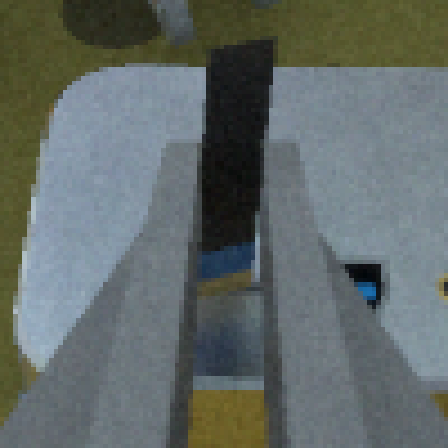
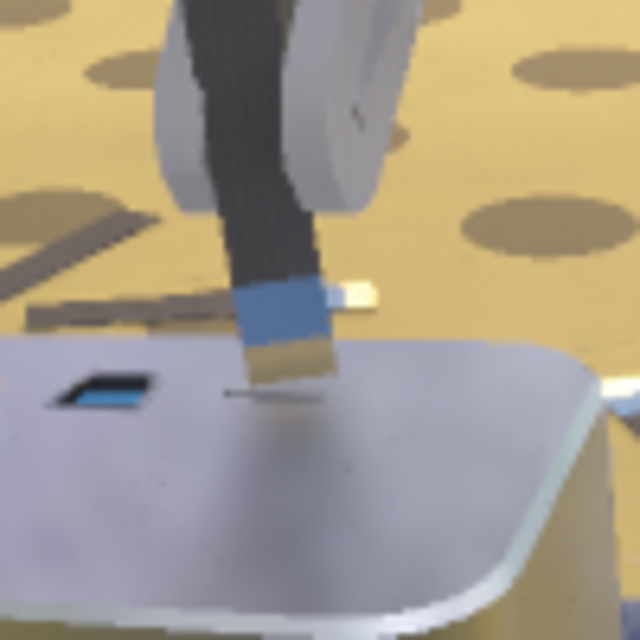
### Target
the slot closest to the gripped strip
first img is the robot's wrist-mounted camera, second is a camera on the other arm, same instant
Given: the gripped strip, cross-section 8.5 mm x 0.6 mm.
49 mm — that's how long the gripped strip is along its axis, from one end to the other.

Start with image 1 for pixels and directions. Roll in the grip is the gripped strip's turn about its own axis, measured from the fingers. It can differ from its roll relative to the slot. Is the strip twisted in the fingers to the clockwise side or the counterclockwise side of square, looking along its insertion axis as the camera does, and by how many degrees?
the counterclockwise side, 18 degrees

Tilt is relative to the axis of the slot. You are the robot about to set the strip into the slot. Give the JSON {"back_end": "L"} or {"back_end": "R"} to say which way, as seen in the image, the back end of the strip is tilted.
{"back_end": "R"}

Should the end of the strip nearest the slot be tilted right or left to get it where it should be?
right

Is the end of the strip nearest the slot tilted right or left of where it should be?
left

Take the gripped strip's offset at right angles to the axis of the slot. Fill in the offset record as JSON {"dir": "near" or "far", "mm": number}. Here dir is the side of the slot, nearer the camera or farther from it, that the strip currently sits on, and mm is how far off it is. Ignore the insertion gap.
{"dir": "near", "mm": 1}

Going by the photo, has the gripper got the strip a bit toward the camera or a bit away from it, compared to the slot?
A bit toward the camera, 1 mm.

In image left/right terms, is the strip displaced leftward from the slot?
Yes

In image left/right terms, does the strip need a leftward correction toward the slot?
No

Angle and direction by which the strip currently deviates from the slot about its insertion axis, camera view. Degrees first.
18° counterclockwise

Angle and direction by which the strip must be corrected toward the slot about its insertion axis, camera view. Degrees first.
18° clockwise

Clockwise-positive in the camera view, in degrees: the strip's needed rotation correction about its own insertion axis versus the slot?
18°
